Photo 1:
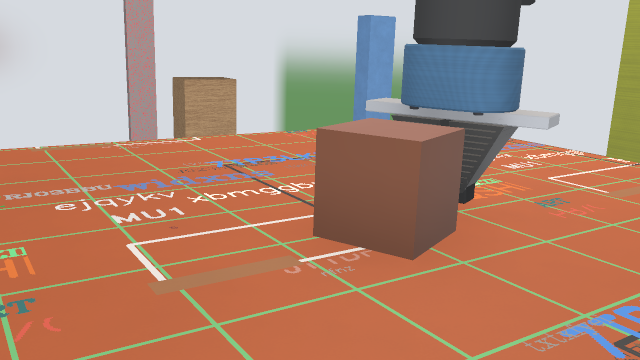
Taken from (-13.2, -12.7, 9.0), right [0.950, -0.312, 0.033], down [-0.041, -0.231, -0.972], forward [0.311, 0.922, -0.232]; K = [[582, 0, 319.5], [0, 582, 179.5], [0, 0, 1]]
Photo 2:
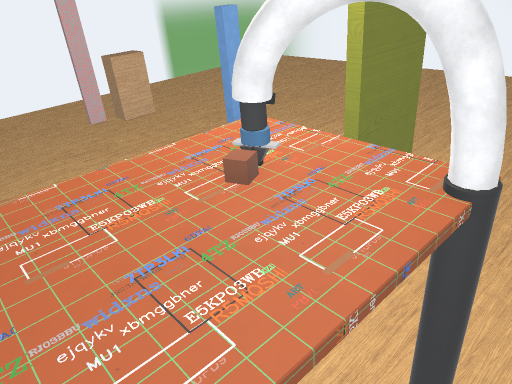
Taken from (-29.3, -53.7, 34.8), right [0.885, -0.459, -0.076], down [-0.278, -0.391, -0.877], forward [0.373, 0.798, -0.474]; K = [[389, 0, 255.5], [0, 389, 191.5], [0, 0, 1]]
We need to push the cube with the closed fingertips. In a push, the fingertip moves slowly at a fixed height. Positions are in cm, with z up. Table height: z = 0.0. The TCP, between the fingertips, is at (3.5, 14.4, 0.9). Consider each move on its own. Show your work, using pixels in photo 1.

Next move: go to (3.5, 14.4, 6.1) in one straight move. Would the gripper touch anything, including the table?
Path of the gripper's tip: (450, 197) to (458, 101)
Height above the table: 0.9 cm to 6.1 cm
Nothing is in the way.
Answer: No.

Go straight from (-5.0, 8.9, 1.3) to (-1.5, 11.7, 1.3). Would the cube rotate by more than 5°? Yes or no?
Center of mass: (389, 181)
Path: (338, 231) to (386, 208)
Looking along the push, its line passes 0.1 cm right of the center of mass.
That leaves almost no lever to turn it.
Answer: No

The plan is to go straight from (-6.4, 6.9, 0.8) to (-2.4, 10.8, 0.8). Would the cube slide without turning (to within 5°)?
Center of mass: (389, 181)
Path: (321, 264) to (376, 226)
The line of the push goes through the center of mass.
That leaves almost no lever to turn it.
Answer: Yes
